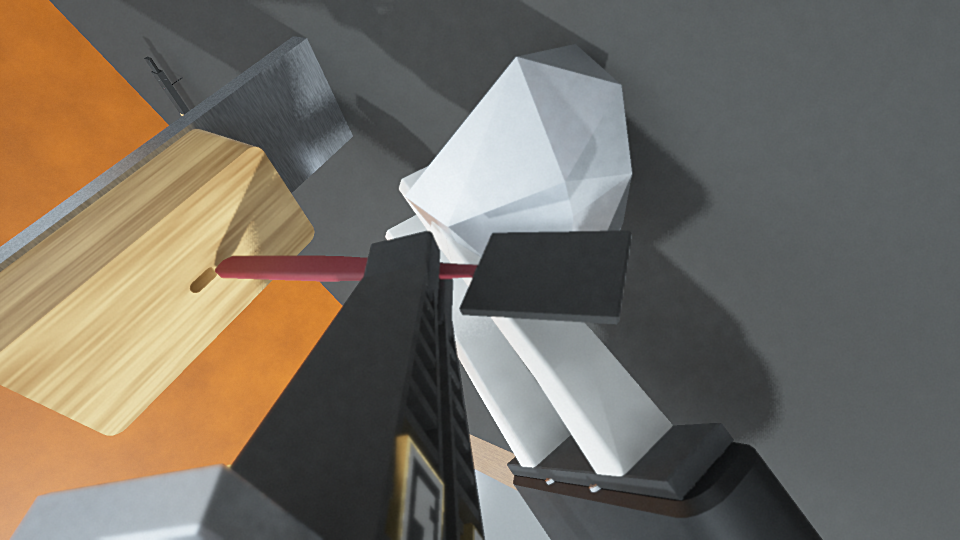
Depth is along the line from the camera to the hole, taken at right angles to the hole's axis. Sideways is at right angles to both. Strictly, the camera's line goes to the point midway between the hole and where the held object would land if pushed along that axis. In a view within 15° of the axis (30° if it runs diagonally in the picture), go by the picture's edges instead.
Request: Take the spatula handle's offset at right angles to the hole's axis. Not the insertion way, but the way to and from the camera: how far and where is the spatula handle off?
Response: 2 mm too far from the camera
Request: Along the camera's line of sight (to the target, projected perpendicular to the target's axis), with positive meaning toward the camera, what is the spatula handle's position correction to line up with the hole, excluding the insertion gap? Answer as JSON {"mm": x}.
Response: {"mm": 2}
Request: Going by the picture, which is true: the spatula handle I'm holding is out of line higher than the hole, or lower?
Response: higher
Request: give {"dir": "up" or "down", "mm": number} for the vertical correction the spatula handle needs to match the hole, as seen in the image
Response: {"dir": "down", "mm": 7}
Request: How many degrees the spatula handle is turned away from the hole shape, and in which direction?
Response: 5.8° clockwise
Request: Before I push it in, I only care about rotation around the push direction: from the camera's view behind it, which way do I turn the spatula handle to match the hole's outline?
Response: Counterclockwise
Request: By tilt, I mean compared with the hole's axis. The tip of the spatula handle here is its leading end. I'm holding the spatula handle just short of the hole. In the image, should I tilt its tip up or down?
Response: Up
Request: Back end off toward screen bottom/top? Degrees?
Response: Toward screen top, 17.9°
